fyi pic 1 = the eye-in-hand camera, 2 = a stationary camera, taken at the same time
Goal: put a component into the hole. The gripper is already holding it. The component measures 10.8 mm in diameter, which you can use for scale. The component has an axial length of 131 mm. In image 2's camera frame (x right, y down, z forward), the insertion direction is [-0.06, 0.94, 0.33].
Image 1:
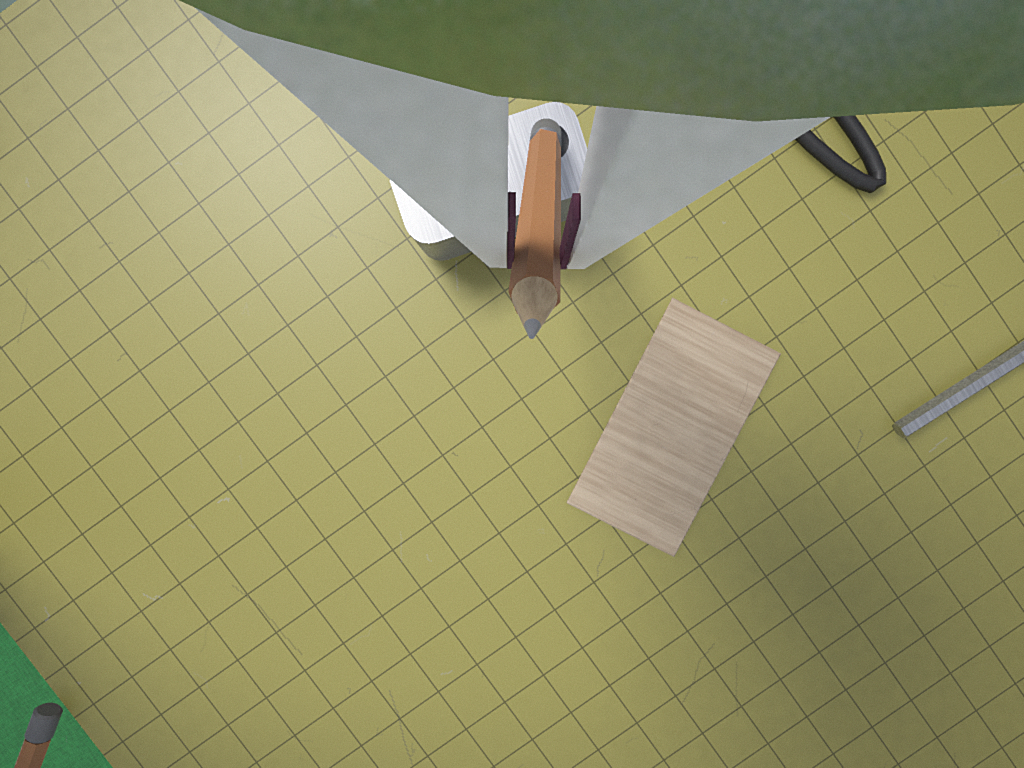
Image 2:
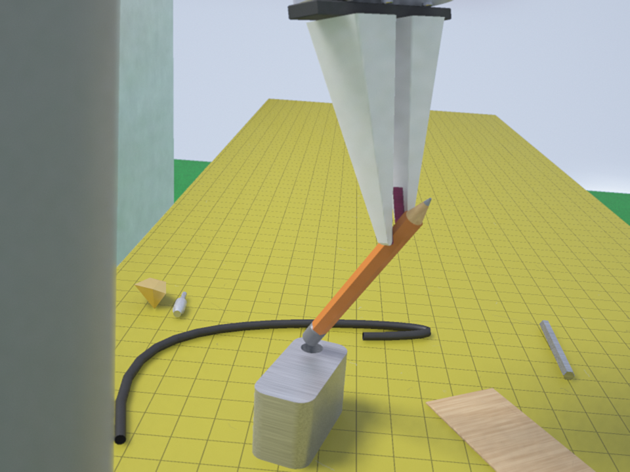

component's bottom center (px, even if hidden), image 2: (309, 339)

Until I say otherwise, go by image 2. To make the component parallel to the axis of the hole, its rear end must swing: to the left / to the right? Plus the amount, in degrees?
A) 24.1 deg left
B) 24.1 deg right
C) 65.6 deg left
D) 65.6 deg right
A

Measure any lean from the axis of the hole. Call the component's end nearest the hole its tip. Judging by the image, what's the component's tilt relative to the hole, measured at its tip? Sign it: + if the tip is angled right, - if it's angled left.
-24.1°
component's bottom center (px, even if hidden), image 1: (546, 133)

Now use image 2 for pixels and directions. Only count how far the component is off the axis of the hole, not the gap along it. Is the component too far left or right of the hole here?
left

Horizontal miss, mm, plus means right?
-2 mm
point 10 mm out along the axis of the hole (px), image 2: (313, 333)
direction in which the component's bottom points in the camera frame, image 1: [0.06, -0.61, 0.79]
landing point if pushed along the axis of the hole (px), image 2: (309, 348)
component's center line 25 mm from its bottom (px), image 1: (544, 156)
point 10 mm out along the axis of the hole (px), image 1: (552, 132)
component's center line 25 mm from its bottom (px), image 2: (328, 316)
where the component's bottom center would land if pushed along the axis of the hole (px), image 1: (545, 140)
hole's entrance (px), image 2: (312, 347)
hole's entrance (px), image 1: (550, 142)

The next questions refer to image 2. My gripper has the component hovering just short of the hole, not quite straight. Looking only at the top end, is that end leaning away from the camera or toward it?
Toward the camera.

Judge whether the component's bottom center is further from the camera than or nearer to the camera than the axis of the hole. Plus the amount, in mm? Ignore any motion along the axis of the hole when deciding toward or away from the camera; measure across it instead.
nearer, 1 mm

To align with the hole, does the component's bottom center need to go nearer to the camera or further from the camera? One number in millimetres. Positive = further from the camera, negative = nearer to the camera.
1
